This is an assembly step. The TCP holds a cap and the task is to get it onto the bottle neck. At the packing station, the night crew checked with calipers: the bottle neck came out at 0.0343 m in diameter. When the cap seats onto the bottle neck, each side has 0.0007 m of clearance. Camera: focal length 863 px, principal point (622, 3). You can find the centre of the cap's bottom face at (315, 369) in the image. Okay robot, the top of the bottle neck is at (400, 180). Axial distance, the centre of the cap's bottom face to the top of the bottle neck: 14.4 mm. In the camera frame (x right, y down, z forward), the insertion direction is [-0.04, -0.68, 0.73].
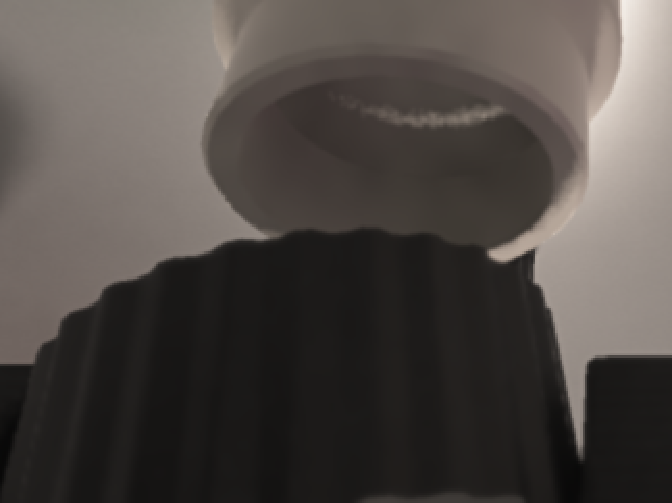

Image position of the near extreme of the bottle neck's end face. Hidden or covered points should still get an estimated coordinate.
(428, 60)

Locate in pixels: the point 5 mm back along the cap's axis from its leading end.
(314, 430)

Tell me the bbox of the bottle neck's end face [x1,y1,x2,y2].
[209, 56, 579, 274]

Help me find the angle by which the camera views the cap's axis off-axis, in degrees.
63 deg

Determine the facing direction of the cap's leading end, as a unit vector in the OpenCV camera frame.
[-0.24, -0.66, 0.71]

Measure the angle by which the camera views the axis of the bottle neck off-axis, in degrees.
55 deg

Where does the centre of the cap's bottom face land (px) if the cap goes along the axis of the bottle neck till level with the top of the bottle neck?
(349, 219)

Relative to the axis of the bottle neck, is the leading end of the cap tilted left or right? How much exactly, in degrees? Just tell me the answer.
left, 11 deg

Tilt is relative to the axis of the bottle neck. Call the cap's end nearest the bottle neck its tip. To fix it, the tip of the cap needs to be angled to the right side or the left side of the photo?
It needs to be angled to the right side.

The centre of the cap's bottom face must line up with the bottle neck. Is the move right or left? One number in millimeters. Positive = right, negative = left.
4

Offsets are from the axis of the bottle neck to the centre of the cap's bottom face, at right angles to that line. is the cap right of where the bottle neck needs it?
no

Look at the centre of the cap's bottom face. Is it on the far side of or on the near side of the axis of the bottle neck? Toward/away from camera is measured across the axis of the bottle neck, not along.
far side

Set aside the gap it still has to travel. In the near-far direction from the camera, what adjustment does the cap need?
Move it nearer the camera.
